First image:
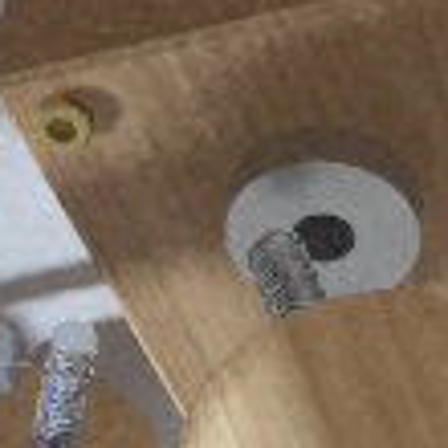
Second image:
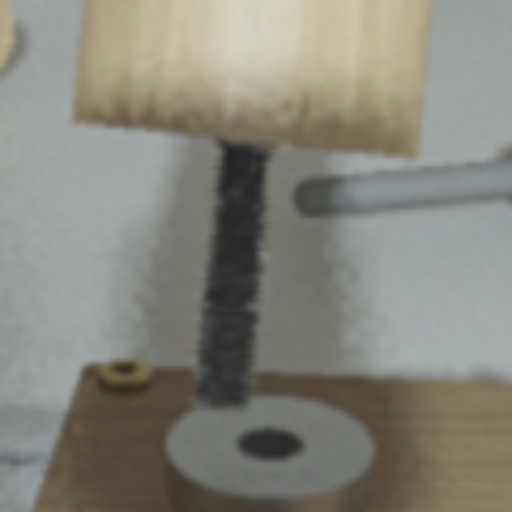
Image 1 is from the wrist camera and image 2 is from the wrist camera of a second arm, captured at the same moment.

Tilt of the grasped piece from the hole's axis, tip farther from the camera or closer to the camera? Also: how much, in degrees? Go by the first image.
3.7 degrees farther
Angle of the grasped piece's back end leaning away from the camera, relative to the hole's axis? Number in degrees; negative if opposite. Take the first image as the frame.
-3.7
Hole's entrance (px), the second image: (270, 444)
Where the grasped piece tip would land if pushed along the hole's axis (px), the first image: (277, 211)
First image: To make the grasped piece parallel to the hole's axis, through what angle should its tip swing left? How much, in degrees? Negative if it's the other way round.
-18.5
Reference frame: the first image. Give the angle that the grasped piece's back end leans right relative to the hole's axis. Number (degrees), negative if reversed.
18.5
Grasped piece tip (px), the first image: (274, 251)
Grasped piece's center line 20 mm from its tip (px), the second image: (241, 185)
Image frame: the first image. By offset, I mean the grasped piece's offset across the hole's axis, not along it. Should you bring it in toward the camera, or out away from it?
Out away from it
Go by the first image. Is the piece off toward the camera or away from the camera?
toward the camera
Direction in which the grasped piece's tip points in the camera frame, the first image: [-0.32, -0.76, 0.56]
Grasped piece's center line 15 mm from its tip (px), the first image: (318, 356)
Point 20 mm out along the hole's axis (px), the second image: (276, 247)
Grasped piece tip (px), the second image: (220, 406)
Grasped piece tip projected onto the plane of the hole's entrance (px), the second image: (220, 459)
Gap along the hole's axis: 5.6 mm
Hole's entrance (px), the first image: (323, 238)
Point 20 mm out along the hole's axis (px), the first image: (316, 386)
